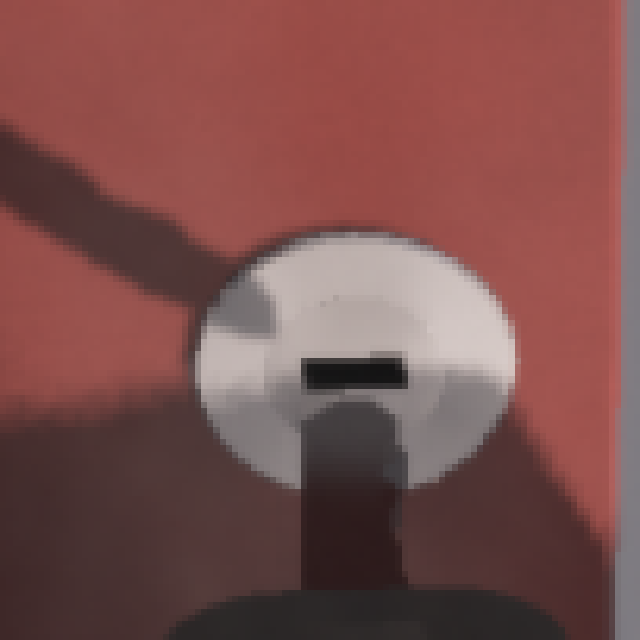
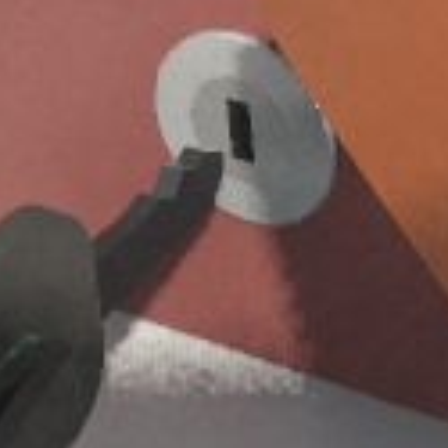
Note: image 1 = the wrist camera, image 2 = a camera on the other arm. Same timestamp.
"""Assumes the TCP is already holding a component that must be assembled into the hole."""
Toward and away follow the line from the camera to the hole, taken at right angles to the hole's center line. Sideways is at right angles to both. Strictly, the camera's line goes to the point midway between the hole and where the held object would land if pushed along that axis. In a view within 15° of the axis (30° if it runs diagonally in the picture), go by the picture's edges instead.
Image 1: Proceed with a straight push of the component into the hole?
Yes. It's lined up and straight, so slide it straight in.
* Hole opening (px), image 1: (354, 373)
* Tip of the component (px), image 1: (355, 414)
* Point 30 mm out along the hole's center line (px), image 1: (363, 608)
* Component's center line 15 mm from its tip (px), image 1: (359, 530)
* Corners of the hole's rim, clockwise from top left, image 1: (301, 357), (405, 354), (406, 388), (303, 391)
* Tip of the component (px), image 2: (213, 158)
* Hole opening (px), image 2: (240, 131)
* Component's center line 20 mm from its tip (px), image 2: (108, 263)
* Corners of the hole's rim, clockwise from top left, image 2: (226, 98), (249, 103), (255, 164), (232, 158)
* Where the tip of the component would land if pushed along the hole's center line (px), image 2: (240, 131)
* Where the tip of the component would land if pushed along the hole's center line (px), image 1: (353, 373)
